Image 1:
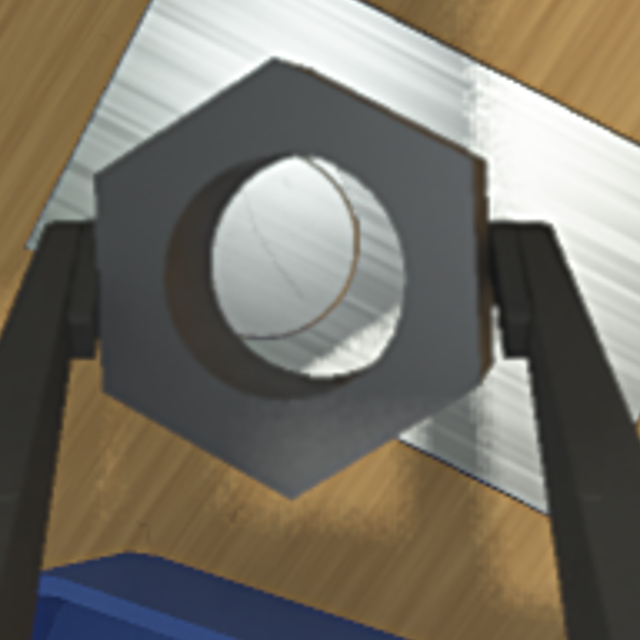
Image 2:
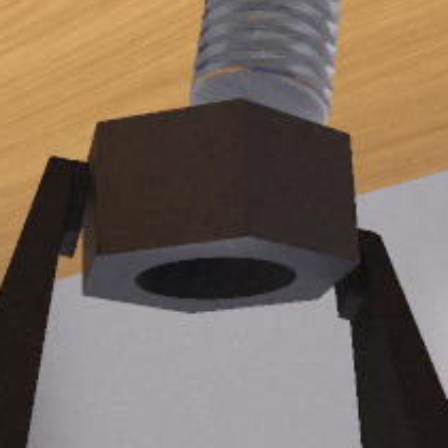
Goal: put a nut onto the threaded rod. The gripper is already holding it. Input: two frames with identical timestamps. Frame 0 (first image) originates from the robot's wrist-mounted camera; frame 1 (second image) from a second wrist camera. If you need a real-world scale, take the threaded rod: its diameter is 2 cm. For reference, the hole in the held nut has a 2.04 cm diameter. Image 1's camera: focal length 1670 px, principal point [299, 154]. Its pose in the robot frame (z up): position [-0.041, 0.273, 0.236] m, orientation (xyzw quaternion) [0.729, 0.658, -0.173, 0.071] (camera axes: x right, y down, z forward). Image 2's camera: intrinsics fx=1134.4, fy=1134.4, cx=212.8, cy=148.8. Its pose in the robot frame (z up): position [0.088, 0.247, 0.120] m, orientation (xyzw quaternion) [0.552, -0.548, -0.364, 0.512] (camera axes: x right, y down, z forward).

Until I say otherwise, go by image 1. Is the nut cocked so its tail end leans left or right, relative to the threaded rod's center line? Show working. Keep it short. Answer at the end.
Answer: Leading end at [319, 265]
10 mm back along its center line: [298, 272]
If it were straight, that would be at [320, 279]
The difference has a component of 22.0 px left
At about 11.49 px/mm, that's 22.0 / 11.49 = 1.9 mm
Its tail end leans asin(1.9 / 10) = 11° that way, so its leading end points right
Answer: left

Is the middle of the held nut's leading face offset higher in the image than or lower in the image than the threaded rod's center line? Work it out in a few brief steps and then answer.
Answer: Leading end at [319, 265], threaded rod at [261, 244]
Gap along the axis ≈ 8.4 mm
Pushed straight on, it lands at [318, 254]
Its miss has a component of 10.1 px down in the image
Scale that way ≈ 10.15 px/mm
Offset = 10.1 / 10.15 = 1.0 mm
Answer: lower

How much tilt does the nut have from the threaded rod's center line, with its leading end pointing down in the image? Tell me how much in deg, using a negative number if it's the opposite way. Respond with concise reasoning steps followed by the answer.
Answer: Leading end at [319, 265]
10 mm back along its center line: [298, 272]
If it were straight, that would be at [320, 279]
The difference has a component of 6.8 px up in the image
At about 11.42 px/mm, that's 6.8 / 11.42 = 0.6 mm
Its tail end leans asin(0.6 / 10) = 3° that way, so its leading end points down in the image
Answer: 3
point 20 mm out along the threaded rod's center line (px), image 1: [256, 270]
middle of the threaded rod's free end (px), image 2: [257, 111]
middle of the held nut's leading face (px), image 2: [211, 153]
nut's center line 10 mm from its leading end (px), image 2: [214, 226]
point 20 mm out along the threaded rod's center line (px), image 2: [238, 246]
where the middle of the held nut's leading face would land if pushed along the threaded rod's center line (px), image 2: [220, 98]

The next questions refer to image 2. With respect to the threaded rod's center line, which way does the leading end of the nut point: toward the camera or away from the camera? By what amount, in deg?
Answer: 6° toward

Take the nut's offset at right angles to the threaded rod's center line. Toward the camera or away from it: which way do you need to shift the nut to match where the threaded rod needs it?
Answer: Away

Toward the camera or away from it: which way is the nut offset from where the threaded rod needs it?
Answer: Toward
